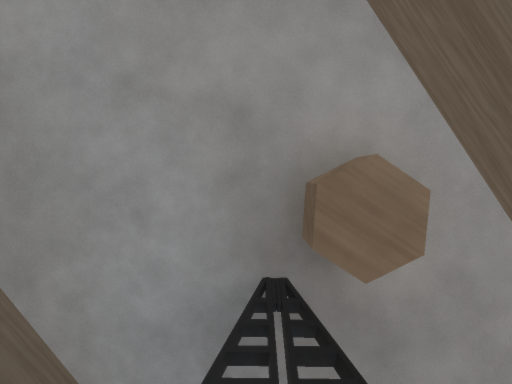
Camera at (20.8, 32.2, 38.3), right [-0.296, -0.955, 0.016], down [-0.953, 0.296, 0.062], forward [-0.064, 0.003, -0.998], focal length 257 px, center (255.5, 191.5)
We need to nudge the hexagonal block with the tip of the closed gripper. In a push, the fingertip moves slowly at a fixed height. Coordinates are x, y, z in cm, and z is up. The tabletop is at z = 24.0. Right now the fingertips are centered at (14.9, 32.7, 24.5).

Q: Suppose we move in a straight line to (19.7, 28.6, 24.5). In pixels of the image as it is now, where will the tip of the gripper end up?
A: (321, 175)

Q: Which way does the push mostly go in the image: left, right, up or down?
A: up

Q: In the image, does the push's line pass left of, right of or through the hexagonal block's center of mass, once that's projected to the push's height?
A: Left of it

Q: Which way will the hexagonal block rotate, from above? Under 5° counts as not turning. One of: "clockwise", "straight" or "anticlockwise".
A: clockwise
